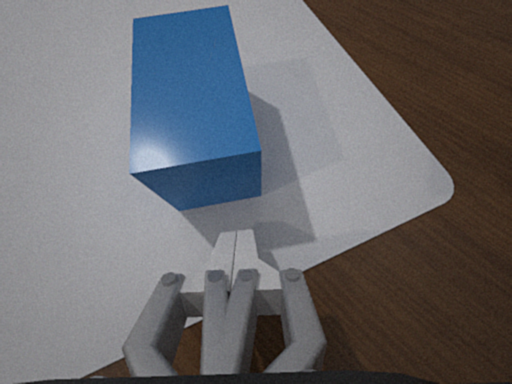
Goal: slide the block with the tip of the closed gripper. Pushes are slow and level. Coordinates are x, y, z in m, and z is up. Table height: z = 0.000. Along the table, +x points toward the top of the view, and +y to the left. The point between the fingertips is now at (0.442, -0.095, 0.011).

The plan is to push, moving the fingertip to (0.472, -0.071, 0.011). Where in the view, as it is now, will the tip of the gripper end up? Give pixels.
(193, 182)

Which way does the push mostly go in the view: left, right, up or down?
up

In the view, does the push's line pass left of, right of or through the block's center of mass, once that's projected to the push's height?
Left of it

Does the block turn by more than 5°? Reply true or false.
true

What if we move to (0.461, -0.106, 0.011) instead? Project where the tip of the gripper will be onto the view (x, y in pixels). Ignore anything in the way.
(261, 203)

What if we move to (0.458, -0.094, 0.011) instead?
(238, 209)
